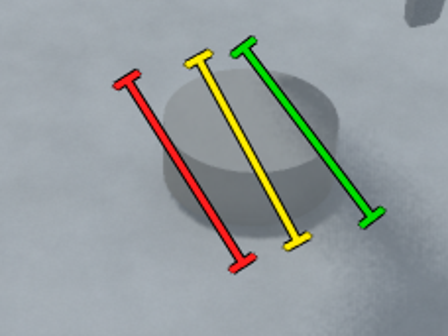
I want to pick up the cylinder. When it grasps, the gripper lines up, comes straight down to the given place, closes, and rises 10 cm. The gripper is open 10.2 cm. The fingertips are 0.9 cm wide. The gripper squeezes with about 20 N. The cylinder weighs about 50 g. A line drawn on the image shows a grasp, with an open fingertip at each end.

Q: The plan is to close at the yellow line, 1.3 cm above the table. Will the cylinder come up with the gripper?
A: Yes
